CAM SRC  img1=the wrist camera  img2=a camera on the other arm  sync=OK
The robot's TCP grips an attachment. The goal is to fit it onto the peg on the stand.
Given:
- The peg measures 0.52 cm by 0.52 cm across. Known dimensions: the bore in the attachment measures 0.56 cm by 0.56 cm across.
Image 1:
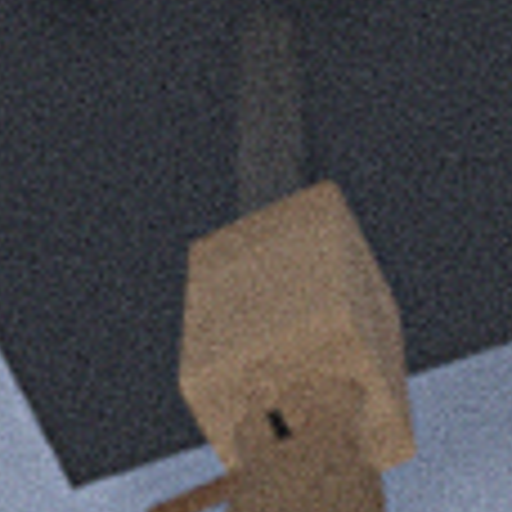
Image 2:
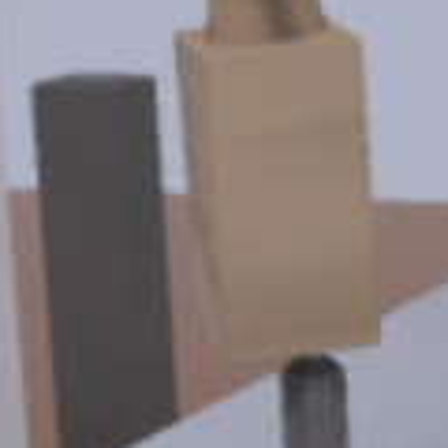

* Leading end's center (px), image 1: (294, 280)
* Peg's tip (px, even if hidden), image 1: (272, 269)
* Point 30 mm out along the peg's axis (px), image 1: (274, 473)
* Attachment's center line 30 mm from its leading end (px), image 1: (300, 453)
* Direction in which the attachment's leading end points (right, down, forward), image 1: [0.00, -0.52, 0.85]
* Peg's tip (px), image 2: (311, 356)
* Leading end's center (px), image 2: (289, 334)
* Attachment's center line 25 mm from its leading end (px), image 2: (265, 32)
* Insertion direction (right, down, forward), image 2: [0.04, 0.98, 0.20]
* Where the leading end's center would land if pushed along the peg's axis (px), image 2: (290, 356)
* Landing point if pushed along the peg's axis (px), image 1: (293, 269)
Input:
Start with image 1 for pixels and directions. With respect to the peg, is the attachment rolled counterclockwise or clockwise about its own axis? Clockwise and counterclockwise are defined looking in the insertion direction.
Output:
Counterclockwise
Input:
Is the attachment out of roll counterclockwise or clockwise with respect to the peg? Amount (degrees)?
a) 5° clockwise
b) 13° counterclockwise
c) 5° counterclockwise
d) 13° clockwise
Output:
c
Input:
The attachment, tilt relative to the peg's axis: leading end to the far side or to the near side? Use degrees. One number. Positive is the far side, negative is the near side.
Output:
5
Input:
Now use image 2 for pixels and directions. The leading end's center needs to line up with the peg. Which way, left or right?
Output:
Right
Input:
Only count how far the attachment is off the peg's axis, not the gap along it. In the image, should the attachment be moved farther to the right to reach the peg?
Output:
Yes
